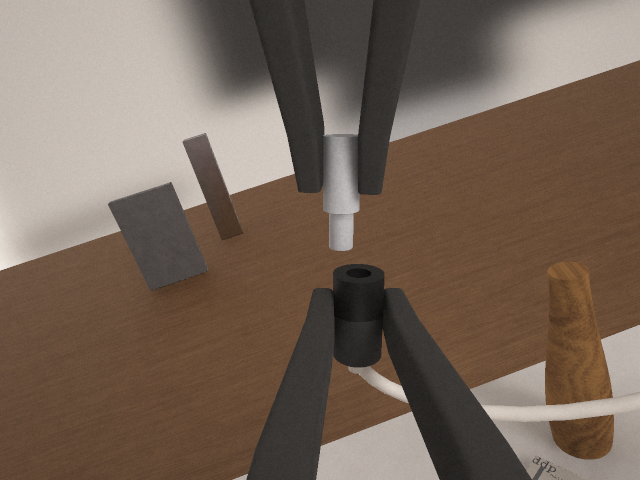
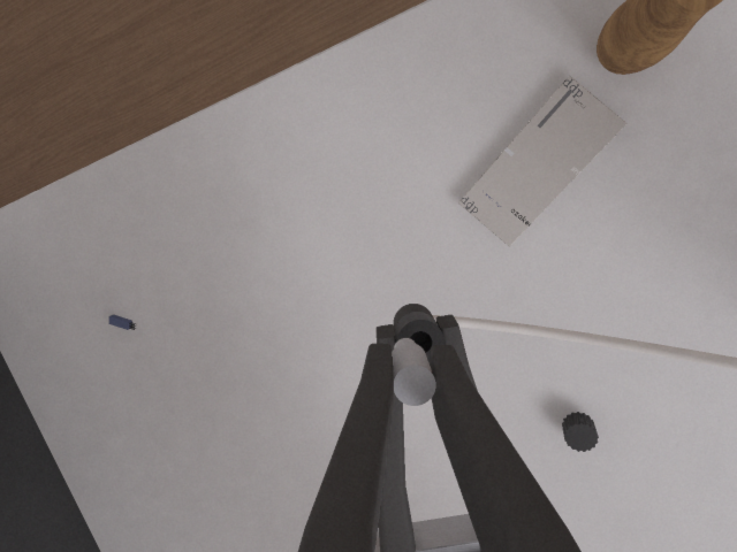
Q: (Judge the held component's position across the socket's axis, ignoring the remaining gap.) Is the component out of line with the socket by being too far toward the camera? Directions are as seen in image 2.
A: Yes
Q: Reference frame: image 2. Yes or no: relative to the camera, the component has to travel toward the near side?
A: No
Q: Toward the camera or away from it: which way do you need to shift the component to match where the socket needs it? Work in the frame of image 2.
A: Away
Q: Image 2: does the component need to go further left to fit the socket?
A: no
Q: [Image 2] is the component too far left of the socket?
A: yes
